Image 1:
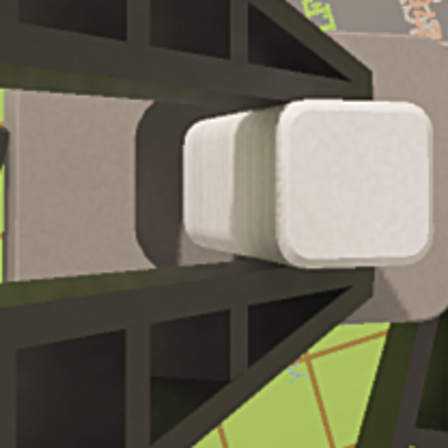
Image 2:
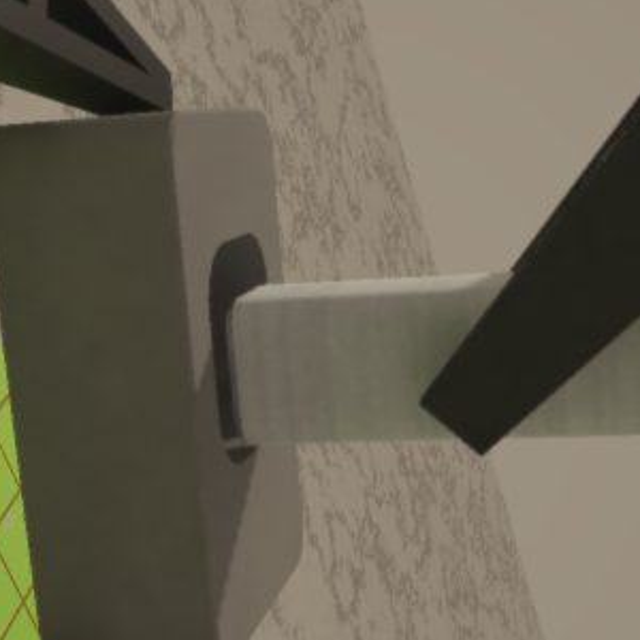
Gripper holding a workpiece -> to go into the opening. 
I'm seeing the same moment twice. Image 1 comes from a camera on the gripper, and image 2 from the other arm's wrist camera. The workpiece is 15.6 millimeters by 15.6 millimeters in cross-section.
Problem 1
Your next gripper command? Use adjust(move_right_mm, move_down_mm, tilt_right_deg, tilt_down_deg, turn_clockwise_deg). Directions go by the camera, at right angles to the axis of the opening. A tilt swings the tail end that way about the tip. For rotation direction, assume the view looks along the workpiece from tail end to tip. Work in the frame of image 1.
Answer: adjust(-1.9, -0.1, 0, 0, 0)
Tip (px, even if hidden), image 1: [245, 183]
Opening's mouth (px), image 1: [230, 182]
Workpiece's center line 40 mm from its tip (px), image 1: [347, 183]
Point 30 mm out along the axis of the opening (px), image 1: [300, 182]
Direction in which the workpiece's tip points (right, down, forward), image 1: [-0.41, 0.02, 0.91]
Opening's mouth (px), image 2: [245, 345]
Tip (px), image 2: [248, 363]
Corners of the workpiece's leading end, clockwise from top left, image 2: [224, 310], [258, 291], [269, 410], [236, 440]
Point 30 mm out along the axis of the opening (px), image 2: [525, 335]
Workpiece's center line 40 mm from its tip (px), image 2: [628, 348]
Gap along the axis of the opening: 0.2 mm
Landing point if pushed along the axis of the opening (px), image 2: [246, 363]
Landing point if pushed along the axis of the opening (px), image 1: [245, 183]
